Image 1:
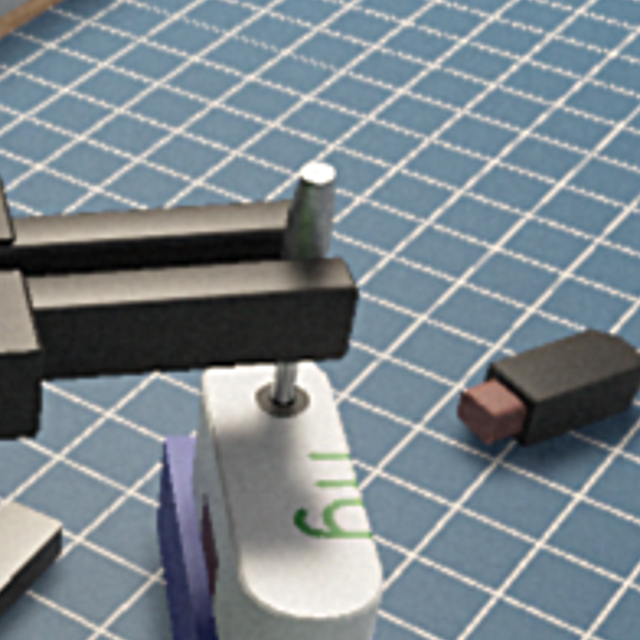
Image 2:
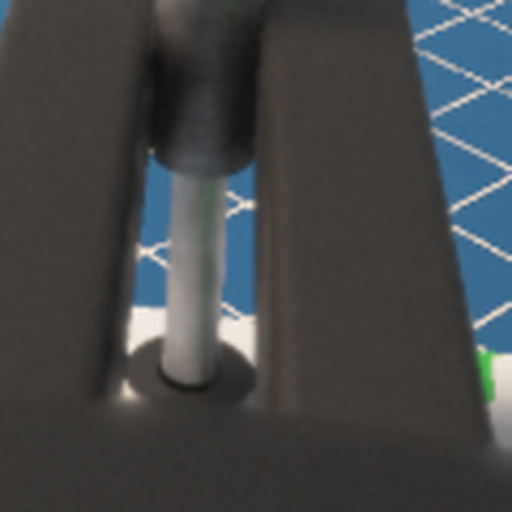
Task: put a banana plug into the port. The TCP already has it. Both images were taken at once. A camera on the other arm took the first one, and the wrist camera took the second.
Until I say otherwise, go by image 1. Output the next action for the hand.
It's lined up and straight, so push it straight in.
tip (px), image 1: (281, 398)
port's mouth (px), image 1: (282, 398)
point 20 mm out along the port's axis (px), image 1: (298, 298)
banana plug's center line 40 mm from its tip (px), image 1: (315, 186)
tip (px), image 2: (189, 373)
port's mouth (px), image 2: (189, 373)
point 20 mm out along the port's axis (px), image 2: (201, 126)
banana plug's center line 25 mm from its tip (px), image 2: (206, 59)
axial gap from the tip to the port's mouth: 0.2 mm
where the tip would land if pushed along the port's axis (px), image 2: (189, 375)
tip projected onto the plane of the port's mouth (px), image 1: (281, 398)
